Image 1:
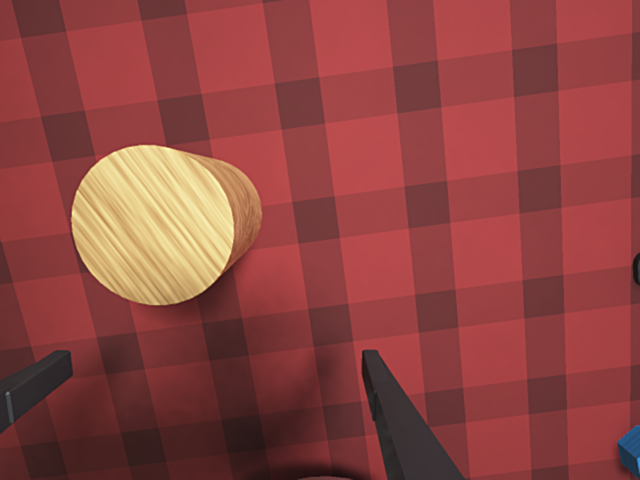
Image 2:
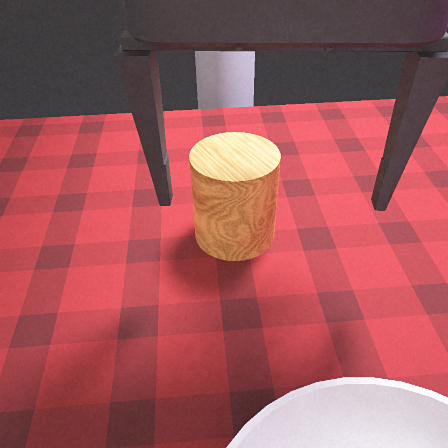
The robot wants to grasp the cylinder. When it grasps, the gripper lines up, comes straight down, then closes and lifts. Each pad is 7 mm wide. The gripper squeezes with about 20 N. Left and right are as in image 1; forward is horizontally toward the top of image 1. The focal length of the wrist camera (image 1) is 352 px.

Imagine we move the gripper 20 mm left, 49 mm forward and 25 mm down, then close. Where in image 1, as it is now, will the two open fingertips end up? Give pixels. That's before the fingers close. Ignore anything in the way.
[51, 220] and [306, 221]

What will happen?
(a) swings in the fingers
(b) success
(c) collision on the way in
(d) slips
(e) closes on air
b

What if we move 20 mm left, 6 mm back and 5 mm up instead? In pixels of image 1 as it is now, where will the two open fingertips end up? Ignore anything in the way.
[8, 386] and [307, 385]

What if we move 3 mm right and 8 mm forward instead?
[78, 341] and [370, 341]
